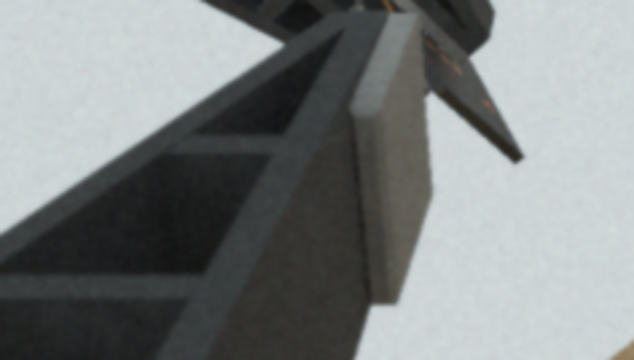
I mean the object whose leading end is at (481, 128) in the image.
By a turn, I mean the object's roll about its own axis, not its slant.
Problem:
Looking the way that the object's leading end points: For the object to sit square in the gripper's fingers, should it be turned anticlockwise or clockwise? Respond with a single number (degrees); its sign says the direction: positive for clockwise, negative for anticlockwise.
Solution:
8
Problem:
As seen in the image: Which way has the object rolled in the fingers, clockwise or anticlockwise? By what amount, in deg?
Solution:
clockwise, 8 deg
